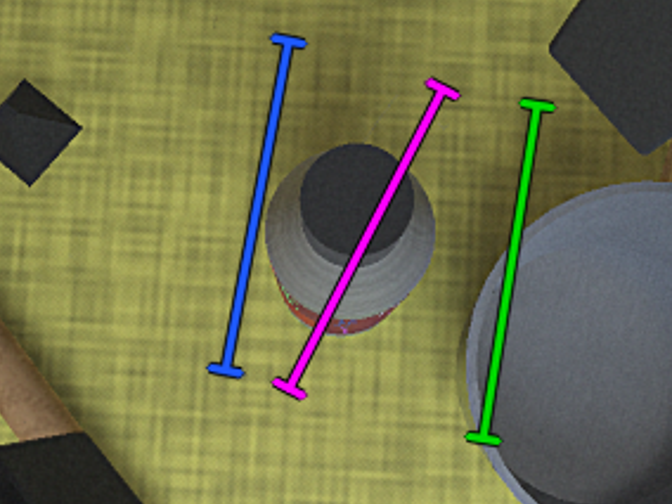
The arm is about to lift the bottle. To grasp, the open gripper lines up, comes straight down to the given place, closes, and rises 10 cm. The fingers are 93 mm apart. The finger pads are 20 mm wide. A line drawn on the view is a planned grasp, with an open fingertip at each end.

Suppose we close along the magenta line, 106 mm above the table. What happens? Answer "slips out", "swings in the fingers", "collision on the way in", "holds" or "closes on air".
holds
